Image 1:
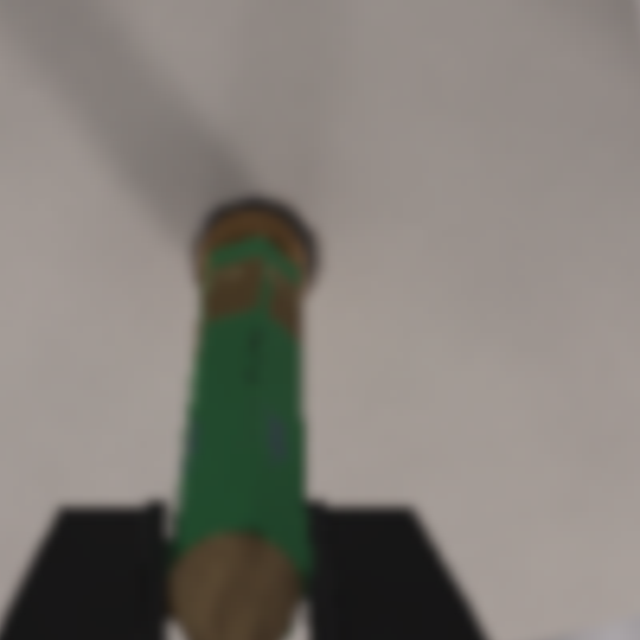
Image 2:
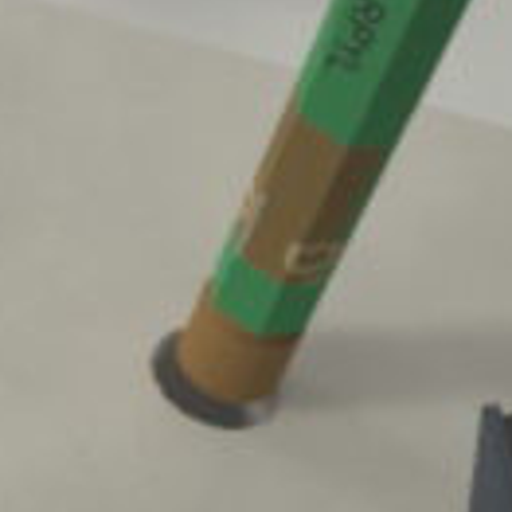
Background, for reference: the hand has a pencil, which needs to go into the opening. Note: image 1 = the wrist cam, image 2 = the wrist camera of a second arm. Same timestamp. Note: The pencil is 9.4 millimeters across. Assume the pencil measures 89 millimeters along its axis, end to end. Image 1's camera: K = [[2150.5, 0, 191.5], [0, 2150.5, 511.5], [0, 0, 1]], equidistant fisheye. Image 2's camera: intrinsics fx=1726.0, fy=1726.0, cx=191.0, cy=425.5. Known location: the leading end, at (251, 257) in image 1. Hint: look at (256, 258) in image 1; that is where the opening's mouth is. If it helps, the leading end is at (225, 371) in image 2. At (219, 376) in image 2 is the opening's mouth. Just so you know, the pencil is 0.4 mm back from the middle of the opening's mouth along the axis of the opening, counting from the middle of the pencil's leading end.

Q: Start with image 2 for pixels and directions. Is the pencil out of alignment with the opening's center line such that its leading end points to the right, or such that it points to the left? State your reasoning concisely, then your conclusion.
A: Leading end at (225, 371)
30 mm back along its center line: (352, 100)
If it were straight, that would be at (333, 101)
The difference has a component of 17.2 px to the right
At about 13.15 px/mm, that's 17.2 / 13.15 = 1.3 mm
Its tail end leans asin(1.3 / 30) = 2° that way, so its leading end points to the left
Answer: Left
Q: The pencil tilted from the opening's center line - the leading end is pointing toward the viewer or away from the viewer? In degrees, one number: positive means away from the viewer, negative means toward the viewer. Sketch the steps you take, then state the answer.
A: Leading end at (225, 371)
30 mm back along its center line: (352, 100)
If it were straight, that would be at (333, 101)
The difference has a component of 8.2 px away from the viewer
At about 7.32 px/mm, that's 8.2 / 7.32 = 1.1 mm
Its tail end leans asin(1.1 / 30) = 2° that way, so its leading end points toward the viewer
Answer: -2
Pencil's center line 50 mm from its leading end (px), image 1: (241, 461)
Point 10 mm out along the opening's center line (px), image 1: (260, 295)
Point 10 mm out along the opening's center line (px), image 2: (252, 295)
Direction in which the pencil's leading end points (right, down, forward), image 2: [-0.31, 0.67, 0.68]
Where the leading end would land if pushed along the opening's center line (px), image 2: (223, 374)
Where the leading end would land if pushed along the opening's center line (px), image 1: (251, 255)
